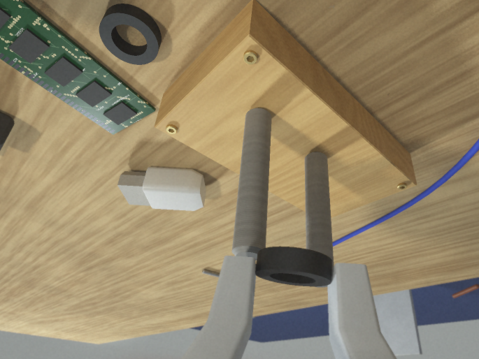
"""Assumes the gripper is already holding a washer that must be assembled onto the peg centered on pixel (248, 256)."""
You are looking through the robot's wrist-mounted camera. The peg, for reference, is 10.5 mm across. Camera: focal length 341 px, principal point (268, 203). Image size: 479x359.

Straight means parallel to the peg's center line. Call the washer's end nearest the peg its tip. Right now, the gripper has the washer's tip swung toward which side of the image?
Right
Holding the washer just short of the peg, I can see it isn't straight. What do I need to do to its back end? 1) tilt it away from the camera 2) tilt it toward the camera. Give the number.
2
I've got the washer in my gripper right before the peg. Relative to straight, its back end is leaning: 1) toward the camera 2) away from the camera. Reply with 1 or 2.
2
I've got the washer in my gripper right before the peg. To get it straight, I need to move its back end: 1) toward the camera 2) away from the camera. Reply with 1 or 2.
1
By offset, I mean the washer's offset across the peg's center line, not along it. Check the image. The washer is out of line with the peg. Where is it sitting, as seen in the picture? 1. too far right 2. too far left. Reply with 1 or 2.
1
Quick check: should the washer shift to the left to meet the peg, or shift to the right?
It should shift to the left.
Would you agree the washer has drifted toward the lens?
Yes
